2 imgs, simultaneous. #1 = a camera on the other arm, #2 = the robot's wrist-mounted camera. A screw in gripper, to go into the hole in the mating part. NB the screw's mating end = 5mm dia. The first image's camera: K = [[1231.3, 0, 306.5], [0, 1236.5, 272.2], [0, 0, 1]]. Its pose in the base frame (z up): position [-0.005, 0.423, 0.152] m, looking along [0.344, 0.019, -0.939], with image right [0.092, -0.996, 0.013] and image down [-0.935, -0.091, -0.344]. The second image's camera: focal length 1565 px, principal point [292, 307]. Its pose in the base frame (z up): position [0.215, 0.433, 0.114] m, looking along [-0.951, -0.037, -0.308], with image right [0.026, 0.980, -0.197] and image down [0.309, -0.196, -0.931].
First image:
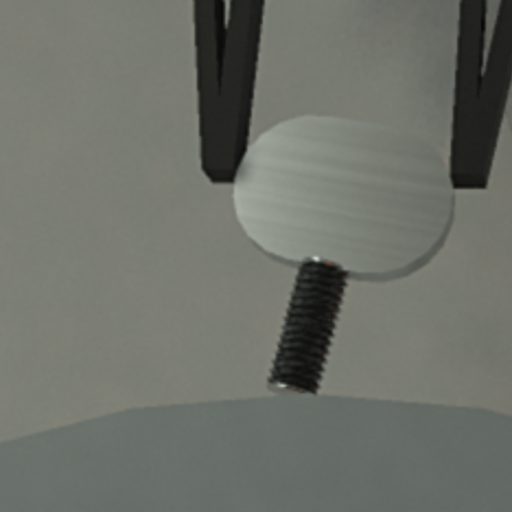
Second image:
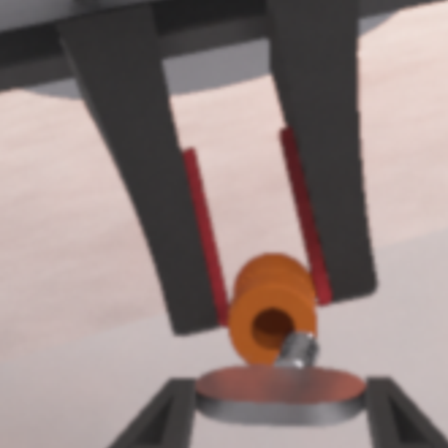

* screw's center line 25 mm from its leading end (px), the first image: [359, 138]
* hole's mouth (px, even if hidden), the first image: [324, 485]
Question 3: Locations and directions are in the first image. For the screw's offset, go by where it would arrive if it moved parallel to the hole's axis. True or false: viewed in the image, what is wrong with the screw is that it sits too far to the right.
False
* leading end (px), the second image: [302, 349]
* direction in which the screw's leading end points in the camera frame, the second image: [0.15, -0.27, 0.95]
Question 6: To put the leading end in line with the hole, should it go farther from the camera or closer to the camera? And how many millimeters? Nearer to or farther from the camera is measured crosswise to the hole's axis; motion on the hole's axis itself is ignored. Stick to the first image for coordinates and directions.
closer, 1.5 mm
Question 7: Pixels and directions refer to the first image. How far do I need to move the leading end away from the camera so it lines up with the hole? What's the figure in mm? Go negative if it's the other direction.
-1.5
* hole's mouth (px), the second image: [273, 329]
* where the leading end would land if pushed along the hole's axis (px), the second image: [301, 334]
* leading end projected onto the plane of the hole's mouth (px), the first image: [282, 482]
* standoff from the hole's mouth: 7.7 mm
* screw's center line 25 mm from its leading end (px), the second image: [271, 412]
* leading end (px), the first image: [291, 394]
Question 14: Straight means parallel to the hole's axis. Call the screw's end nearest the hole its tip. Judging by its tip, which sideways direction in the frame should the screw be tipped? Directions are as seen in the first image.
Right
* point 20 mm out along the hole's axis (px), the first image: [344, 259]
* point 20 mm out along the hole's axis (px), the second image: [272, 368]
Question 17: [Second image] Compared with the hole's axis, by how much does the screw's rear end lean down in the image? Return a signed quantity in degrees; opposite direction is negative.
2
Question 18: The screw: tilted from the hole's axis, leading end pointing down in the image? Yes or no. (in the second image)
no
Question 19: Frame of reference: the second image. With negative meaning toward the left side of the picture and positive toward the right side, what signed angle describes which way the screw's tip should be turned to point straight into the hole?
-9°
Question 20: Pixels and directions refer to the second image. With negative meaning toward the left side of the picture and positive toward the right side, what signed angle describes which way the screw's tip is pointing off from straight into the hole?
+9°
